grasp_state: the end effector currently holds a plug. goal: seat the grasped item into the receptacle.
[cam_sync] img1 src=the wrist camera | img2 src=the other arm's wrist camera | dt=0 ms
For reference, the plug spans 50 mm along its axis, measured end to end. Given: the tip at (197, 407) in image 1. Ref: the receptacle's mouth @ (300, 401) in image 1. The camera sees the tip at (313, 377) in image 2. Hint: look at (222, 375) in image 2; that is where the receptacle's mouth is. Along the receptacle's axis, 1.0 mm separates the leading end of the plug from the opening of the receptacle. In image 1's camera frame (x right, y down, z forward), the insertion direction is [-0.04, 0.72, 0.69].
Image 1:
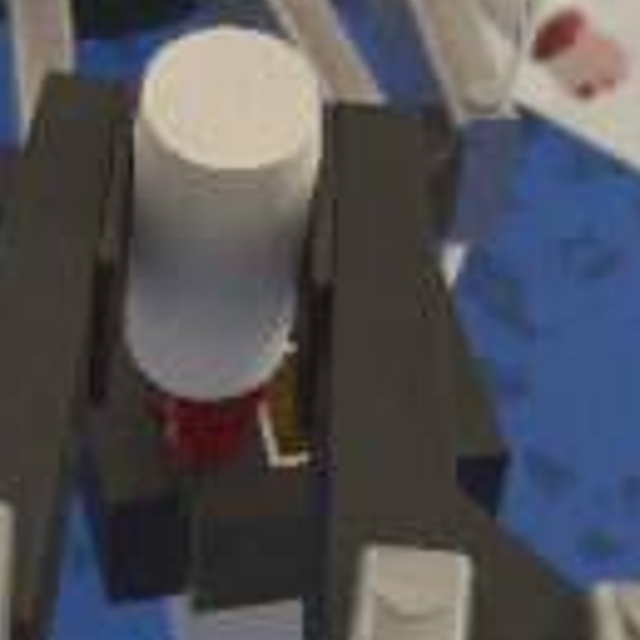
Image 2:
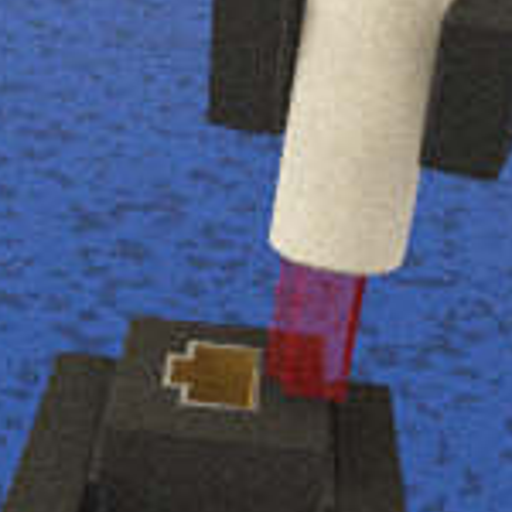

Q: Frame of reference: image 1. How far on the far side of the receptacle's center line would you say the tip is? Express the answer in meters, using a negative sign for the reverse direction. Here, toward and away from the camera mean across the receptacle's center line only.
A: -0.003

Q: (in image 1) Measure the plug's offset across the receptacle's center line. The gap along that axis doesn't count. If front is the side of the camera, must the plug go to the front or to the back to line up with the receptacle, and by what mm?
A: To the back, 3 mm.

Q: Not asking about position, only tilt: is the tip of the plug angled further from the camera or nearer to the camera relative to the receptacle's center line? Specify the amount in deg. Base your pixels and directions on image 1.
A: 8 degrees further

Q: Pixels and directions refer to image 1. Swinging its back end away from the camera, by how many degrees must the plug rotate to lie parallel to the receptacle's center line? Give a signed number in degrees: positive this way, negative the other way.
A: 8

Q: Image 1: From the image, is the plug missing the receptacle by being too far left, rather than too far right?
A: Yes

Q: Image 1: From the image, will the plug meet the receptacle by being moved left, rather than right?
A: No

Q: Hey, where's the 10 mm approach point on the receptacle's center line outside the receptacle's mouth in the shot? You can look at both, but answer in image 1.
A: (310, 339)

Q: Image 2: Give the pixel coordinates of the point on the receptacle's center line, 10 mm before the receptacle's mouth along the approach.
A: (230, 298)

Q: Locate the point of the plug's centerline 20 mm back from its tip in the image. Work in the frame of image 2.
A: (343, 208)

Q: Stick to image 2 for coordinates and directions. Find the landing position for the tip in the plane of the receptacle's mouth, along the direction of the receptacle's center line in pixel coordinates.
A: (312, 385)

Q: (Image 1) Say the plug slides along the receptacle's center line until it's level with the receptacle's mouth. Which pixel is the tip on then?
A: (197, 414)
